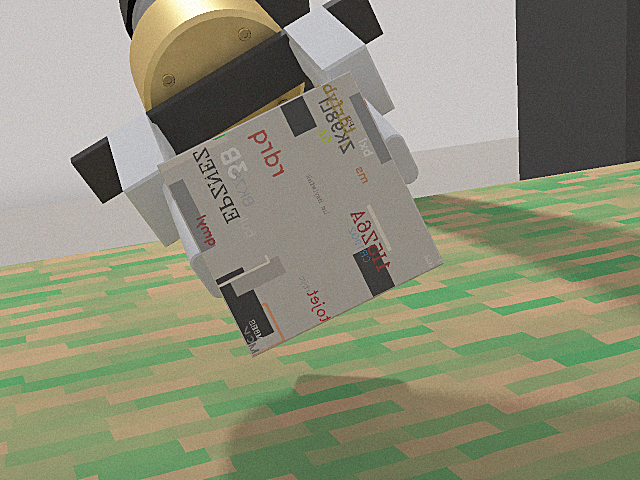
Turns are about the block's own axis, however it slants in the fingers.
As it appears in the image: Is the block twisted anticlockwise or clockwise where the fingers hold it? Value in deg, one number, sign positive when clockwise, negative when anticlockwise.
5
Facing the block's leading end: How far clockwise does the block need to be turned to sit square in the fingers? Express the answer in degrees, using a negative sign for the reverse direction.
-5
